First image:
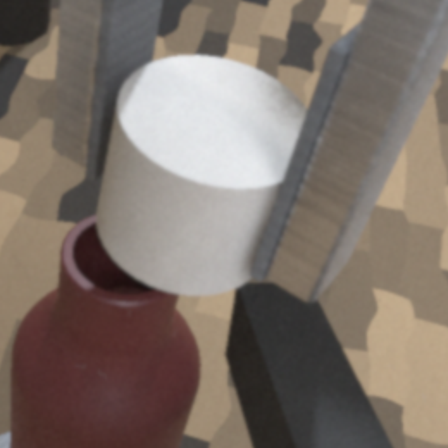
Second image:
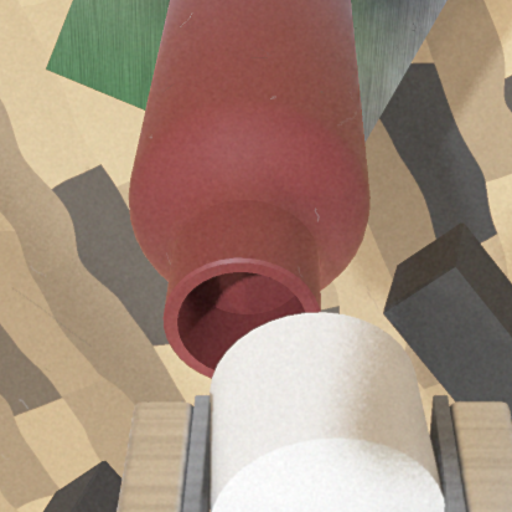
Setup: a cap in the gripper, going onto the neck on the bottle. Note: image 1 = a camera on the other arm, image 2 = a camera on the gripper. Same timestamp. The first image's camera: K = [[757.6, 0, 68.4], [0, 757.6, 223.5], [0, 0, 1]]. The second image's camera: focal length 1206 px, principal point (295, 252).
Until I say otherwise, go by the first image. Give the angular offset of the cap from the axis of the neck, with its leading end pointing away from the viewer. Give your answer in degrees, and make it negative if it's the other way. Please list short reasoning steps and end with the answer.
If it were straight, the cap would be seen about 46° from end-on
It's seen about 44° from end-on
Its rear end leans 46 - 44 = 2° toward the viewer, so its leading end points away from the viewer
Answer: 2

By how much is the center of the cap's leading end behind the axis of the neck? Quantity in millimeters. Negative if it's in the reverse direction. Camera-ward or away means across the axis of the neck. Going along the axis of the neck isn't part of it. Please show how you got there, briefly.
The first image: leading end at (181, 226), neck at (123, 254)
The second image: leading end at (313, 393), neck at (242, 325)
Let g be the gap along the axis, d the offset away from the first image's camera, and s the offset to the right in the first image
s ≈ 8.6 mm
In the first image it looks 5.9 mm out along the axis: 0.68 g + 0.73 d - 0.03 s = 5.9
In the second image it looks 8.4 mm out along the axis: 0.61 g - 0.67 d - 0.42 s = 8.4
Solving: g = 14.3 mm, d = -4.9 mm
Answer: -4.9

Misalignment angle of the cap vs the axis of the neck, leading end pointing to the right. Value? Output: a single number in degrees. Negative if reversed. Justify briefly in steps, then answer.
Leading end at (181, 226)
20 mm back along its center line: (212, 132)
If it were straight, that would be at (205, 126)
The difference has a component of 7.2 px to the right
At about 7.27 px/mm, that's 7.2 / 7.27 = 1.0 mm
Its rear end leans asin(1.0 / 20) = 3° that way, so its leading end points to the left
Answer: -3
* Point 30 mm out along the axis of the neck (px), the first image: (146, 119)
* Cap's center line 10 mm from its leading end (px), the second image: (319, 447)
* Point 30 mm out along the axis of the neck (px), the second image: (233, 477)
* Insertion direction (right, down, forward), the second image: [0.00, -0.56, 0.83]
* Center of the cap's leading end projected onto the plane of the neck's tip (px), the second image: (312, 327)
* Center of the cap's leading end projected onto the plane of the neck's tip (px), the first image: (167, 285)
